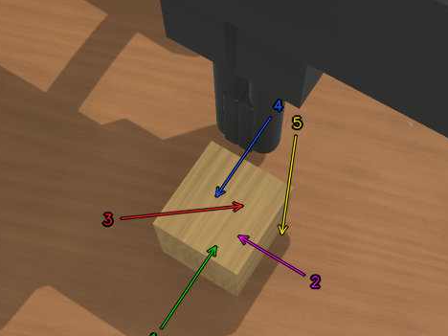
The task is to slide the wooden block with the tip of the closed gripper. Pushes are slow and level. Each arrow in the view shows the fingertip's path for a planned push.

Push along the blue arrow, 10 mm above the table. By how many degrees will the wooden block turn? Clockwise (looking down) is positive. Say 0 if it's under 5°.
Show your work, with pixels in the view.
The push goes from (270, 117) to (216, 195).
In the view, it goes mostly down.
The center of mass is at (224, 221). Projected to the push's height, it's at (225, 226).
The push's line passes left of the center of mass.
Pushing down, left of the center of mass, turns it counterclockwise.
Answer: -13
